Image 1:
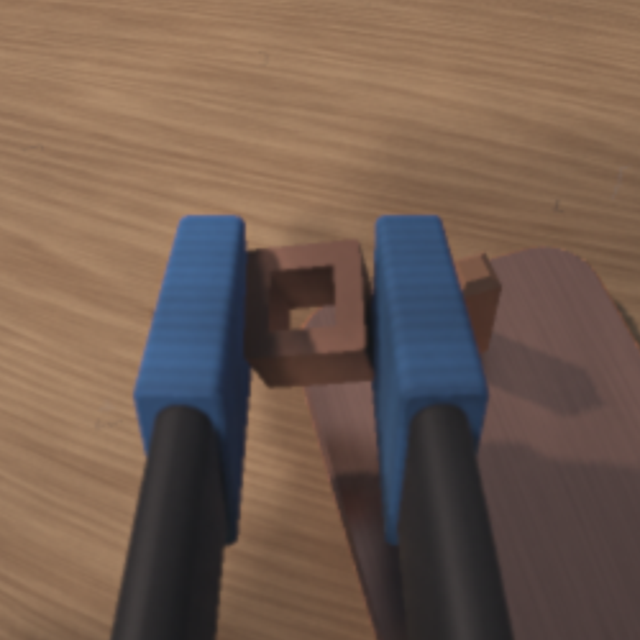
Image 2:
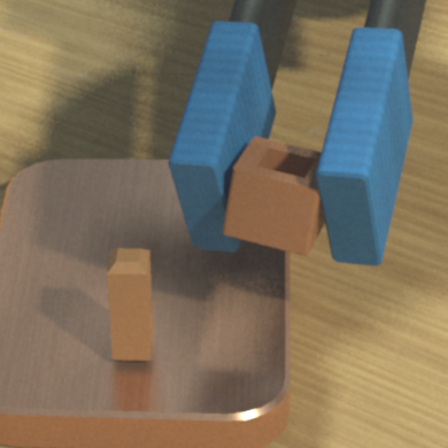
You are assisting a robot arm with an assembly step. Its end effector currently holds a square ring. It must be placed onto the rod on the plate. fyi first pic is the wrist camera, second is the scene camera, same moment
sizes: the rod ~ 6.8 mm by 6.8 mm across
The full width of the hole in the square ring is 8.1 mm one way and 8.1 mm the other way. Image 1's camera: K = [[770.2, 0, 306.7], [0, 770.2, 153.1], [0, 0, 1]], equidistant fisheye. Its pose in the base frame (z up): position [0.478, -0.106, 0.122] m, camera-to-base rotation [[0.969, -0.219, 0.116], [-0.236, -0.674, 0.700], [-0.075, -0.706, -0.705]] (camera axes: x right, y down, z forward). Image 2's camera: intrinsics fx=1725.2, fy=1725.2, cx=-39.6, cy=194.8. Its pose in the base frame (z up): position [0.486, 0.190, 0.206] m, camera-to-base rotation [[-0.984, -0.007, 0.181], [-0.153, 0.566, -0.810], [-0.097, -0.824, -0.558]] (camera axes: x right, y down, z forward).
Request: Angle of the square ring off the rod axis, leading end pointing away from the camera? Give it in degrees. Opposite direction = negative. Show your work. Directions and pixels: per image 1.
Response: Leading end at (319, 334)
10 mm back along its center line: (305, 305)
If it were straight, that would be at (314, 292)
The difference has a component of 12.3 px towards the camera
At about 6.69 px/mm, that's 12.3 / 6.69 = 1.8 mm
Its top leans asin(1.8 / 10) = 10° that way, so its leading end points away from the camera
So: 10

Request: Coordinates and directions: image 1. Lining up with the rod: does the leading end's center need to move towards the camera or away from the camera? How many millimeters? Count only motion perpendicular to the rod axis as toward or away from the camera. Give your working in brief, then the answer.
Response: Image 1: leading end at (319, 334), rod at (473, 268)
Image 2: leading end at (274, 227), rod at (128, 255)
Let g be the gap along the axis, d the offset away from image 1's camera, and s the offset to the right in image 1
s ≈ -21.2 mm
In image 1 it looks -11.9 mm out along the axis: 0.6 g + 0.79 d + 0.12 s = -11.9
In image 2 it looks 3.4 mm out along the axis: 0.81 g - 0.53 d + 0.26 s = 3.4
Solving: g = 2.2 mm, d = -13.5 mm
So: 13.5 mm away

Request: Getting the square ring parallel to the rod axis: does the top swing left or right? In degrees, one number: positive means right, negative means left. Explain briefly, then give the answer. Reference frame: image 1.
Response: Leading end at (319, 334)
10 mm back along its center line: (305, 305)
If it were straight, that would be at (314, 292)
The difference has a component of 7.8 px left
At about 8.03 px/mm, that's 7.8 / 8.03 = 1.0 mm
Its top leans asin(1.0 / 10) = 6° that way, so its leading end points right
So: 6

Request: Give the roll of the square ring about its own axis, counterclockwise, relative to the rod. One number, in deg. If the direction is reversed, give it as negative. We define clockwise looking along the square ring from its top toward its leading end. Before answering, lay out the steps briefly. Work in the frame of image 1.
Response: Across its leading end, its midline runs from (266, 338) to (374, 329)
Matched to the rod, that would run from (268, 350) to (371, 317)
So it's rolled about 14° clockwise
So: -14
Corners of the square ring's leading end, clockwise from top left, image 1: (267, 290), (371, 280), (376, 381), (266, 389)
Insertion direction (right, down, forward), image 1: [0.07, 0.71, 0.70]
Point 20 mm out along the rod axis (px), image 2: (122, 156)
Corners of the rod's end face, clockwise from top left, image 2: (117, 248), (140, 248), (138, 261), (116, 261)
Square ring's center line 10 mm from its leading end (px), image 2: (284, 175)
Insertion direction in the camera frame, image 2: [0.10, 0.82, 0.56]
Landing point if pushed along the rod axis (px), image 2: (274, 238)
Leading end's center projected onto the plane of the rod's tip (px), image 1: (320, 342)

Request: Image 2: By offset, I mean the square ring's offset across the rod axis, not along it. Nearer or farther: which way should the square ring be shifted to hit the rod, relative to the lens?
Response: Nearer

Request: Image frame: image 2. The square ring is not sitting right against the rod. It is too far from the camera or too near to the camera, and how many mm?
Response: Too far from the camera, by 4.1 mm.
